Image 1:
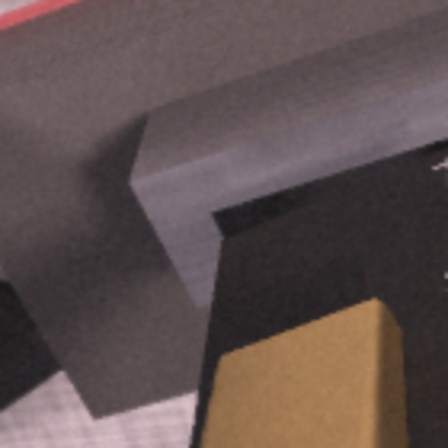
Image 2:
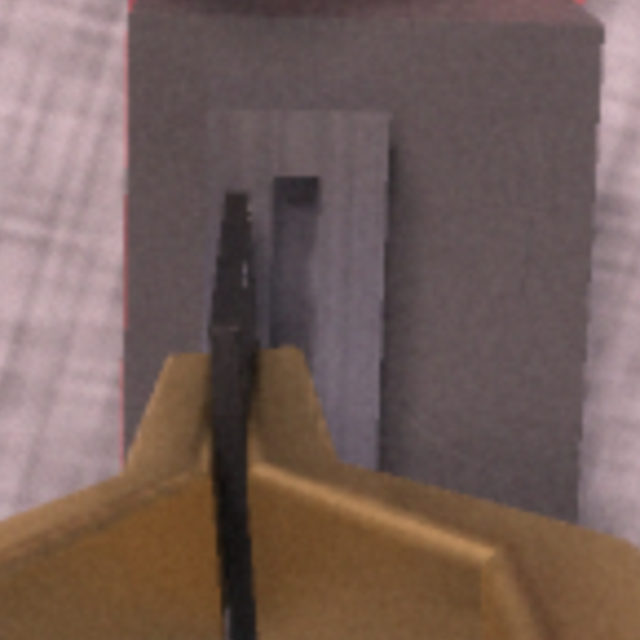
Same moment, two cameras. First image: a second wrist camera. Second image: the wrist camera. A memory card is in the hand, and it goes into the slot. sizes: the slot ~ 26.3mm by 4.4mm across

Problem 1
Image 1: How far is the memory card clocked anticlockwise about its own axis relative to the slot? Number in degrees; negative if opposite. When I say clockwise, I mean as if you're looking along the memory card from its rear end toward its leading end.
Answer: +5
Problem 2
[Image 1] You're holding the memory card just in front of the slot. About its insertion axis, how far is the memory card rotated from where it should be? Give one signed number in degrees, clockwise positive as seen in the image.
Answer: -5°
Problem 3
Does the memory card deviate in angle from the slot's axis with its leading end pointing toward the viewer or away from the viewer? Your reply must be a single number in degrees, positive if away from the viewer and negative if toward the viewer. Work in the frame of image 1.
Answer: +1
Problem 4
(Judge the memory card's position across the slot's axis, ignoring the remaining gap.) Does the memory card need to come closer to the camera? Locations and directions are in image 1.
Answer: No.
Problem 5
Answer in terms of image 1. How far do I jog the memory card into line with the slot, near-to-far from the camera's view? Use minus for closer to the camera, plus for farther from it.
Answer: +5 mm
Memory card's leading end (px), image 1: (339, 201)
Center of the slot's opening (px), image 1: (336, 192)
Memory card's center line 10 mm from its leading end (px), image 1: (339, 274)
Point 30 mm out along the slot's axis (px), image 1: (335, 438)
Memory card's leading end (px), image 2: (246, 321)
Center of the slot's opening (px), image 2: (292, 311)
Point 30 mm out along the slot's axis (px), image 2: (299, 462)
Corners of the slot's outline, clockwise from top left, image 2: (272, 175), (320, 176), (311, 443), (265, 442)
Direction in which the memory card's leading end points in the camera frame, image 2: [-0.01, -0.12, 0.99]
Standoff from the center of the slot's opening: 8 mm
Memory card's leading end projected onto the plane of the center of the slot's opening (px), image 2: (247, 289)
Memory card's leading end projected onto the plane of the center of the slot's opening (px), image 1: (339, 152)
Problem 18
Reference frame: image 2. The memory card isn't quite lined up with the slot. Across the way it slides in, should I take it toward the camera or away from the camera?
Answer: away
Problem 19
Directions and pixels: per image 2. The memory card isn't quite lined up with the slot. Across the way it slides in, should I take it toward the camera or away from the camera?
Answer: away
